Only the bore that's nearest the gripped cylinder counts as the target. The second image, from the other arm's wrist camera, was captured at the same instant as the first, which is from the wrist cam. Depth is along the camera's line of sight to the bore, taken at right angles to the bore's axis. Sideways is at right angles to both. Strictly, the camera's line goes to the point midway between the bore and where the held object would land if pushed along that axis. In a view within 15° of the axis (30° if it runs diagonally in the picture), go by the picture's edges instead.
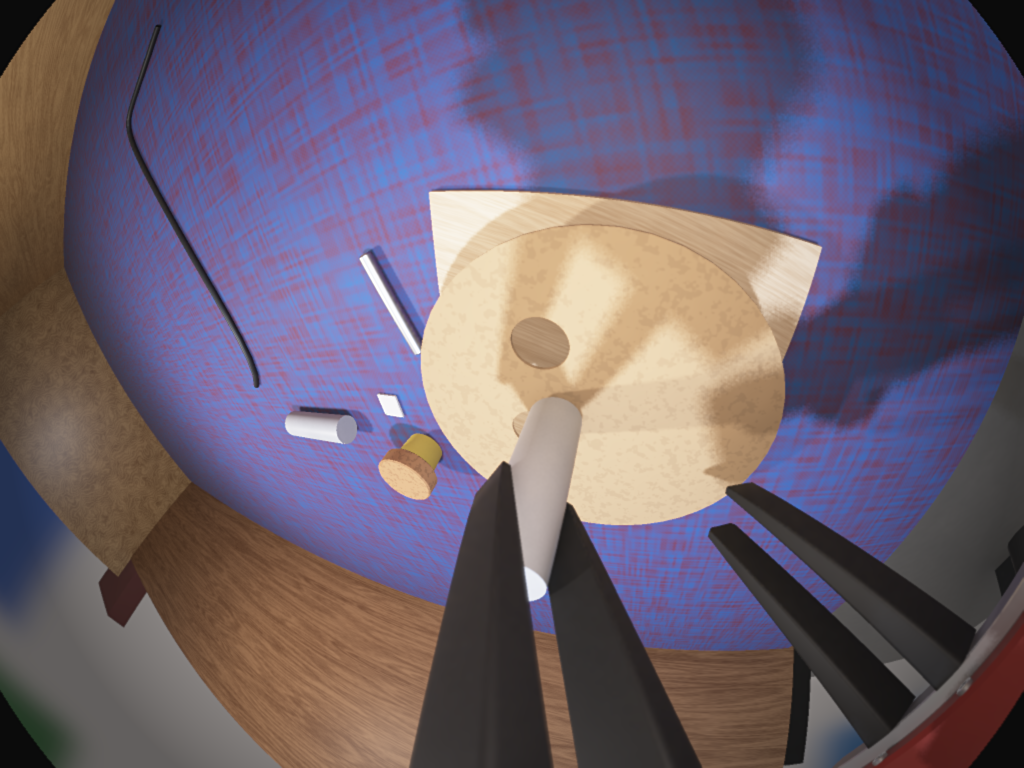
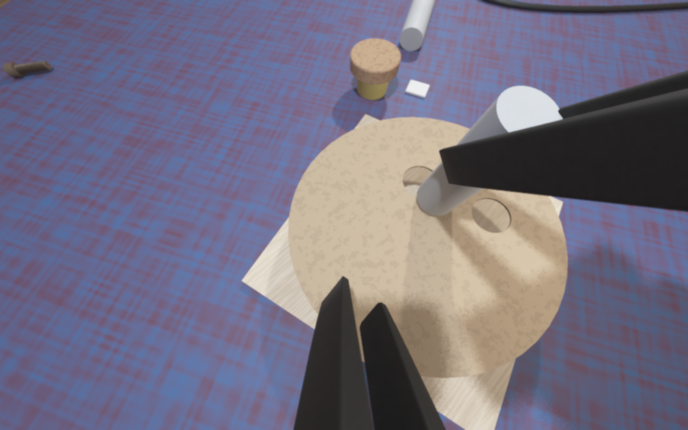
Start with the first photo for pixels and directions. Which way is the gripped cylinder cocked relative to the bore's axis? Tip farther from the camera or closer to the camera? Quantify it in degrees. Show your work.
If it were straight, the gripped cylinder would be seen about 45° from end-on
It's seen about 36° from end-on
Its back end leans 45 - 36 = 9° closer to the camera, so its tip points farther from the camera
Answer: Farther, 9°

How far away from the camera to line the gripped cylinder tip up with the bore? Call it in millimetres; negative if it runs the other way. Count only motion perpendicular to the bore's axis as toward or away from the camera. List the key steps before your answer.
The first photo: tip at (555, 420), bore at (536, 430)
The second photo: tip at (435, 197), bore at (420, 181)
Let g be the gap along the axis, d the offset away from the first photo's camera, and s the offset to the right in the first photo
s ≈ 6.2 mm
In the first photo it looks -6.8 mm out along the axis: 0.73 g + 0.68 d - 0.02 s = -6.8
In the second photo it looks 12.2 mm across the axis (right is positive): -0.97 d - 0.26 s = 12.2
Solving: g = 4.1 mm, d = -14.2 mm
Answer: +14.2

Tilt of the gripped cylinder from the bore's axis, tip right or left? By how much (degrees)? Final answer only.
Left, 2°

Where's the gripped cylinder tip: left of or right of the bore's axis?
Right
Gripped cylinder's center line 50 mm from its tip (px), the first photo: (528, 507)
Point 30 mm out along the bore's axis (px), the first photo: (516, 479)
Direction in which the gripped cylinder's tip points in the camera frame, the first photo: [0.26, -0.49, 0.83]
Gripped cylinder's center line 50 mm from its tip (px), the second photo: (481, 156)
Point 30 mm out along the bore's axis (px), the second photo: (434, 152)
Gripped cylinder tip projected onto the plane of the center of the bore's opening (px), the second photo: (433, 200)
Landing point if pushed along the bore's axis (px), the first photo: (557, 414)

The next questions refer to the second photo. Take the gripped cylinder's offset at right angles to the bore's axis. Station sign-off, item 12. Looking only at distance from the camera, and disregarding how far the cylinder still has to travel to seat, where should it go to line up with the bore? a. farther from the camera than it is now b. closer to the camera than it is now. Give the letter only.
a

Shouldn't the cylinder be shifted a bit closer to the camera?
No
